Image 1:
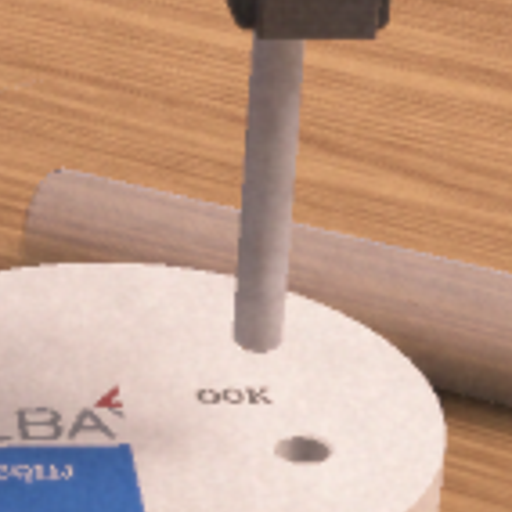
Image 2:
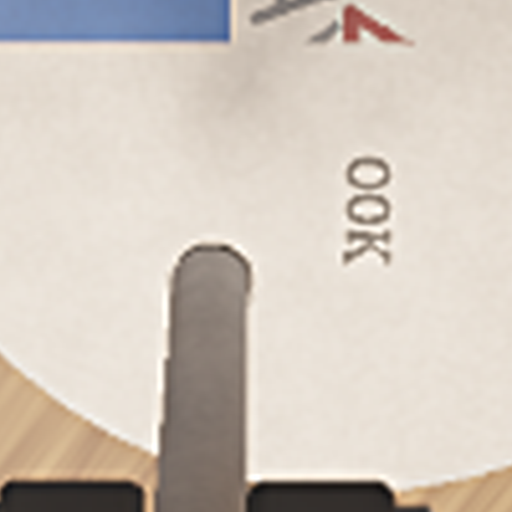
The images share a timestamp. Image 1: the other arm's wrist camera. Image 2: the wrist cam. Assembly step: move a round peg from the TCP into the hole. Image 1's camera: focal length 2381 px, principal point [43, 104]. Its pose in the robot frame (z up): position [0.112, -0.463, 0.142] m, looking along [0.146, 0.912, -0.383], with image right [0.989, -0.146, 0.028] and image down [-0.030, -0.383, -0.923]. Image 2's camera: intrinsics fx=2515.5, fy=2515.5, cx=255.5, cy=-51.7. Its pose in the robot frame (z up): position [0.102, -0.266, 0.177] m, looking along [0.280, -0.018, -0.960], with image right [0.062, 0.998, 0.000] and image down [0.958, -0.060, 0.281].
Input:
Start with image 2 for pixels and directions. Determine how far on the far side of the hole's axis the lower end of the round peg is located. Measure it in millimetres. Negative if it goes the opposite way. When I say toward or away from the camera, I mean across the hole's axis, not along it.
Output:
-5
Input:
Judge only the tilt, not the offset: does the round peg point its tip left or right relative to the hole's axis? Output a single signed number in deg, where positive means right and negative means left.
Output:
0
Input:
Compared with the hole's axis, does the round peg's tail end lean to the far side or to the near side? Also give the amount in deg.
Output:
0 deg
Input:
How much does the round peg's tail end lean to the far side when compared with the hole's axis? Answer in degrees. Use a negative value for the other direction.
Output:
0
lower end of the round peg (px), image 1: [257, 344]
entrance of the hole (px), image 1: [302, 447]
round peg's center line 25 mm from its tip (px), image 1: [274, 95]
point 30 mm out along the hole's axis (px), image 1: [325, 158]
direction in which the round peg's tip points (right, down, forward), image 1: [-0.03, 0.92, 0.38]
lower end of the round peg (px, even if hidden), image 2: [210, 279]
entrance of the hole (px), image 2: [212, 281]
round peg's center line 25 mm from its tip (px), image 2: [201, 481]
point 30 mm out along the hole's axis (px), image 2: [203, 510]
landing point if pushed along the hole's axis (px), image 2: [213, 209]
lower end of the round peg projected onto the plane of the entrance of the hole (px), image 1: [249, 448]
